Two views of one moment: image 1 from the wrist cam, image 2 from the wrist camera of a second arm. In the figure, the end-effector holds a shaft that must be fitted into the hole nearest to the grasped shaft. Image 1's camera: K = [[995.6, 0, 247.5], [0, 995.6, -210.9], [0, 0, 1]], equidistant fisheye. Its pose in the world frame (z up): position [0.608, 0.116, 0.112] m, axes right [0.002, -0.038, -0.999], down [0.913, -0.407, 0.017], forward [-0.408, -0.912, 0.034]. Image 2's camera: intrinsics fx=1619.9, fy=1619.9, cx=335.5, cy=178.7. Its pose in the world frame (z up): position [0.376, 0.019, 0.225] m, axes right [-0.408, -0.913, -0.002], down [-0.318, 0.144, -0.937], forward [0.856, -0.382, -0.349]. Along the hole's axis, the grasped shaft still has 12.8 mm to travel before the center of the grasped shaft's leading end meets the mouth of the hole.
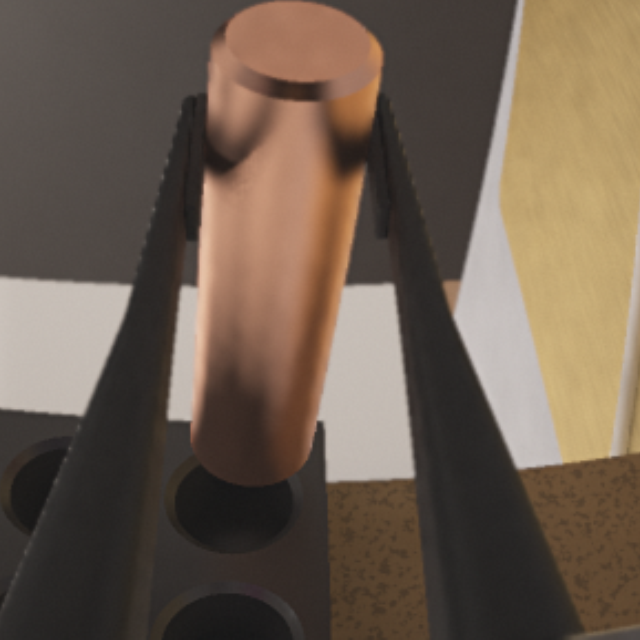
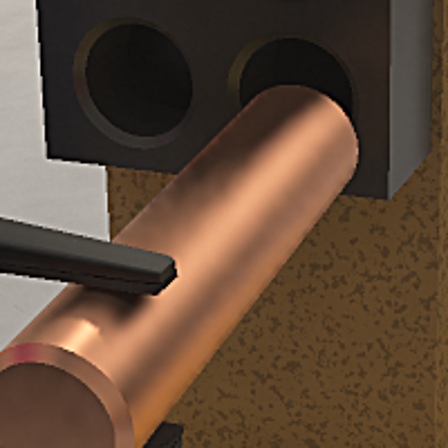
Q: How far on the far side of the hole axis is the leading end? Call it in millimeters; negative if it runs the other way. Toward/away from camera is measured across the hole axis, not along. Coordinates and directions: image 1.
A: 6
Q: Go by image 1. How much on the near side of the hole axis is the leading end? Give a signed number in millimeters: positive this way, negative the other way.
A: -6
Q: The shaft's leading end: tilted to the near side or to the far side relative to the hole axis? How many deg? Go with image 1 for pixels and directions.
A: far side, 1 degree
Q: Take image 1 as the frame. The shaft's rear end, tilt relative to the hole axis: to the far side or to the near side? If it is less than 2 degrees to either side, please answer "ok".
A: ok
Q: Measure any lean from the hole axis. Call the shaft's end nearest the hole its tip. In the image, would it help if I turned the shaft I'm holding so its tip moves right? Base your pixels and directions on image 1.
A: Yes
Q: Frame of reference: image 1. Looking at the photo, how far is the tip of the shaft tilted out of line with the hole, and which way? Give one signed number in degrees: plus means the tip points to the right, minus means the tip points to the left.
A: -5°
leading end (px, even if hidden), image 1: [250, 442]
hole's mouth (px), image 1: [233, 497]
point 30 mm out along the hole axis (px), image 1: [227, 423]
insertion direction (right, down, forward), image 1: [0.03, 0.95, 0.33]
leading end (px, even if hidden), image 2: [301, 139]
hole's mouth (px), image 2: [292, 99]
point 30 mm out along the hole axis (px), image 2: [237, 144]
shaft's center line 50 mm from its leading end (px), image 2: [202, 252]
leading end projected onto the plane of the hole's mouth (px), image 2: [322, 120]
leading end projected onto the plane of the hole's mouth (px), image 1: [252, 472]
